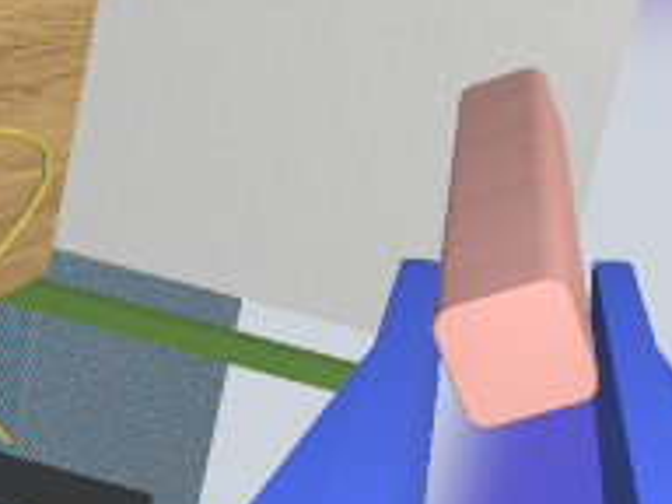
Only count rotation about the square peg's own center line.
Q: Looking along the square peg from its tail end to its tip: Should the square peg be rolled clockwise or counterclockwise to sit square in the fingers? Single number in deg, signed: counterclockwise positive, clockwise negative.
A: -18

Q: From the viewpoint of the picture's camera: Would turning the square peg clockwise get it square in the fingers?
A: yes

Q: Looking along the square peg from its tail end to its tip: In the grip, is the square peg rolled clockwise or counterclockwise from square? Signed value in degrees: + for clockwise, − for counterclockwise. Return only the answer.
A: -18

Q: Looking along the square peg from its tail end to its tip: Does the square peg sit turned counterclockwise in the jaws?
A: yes
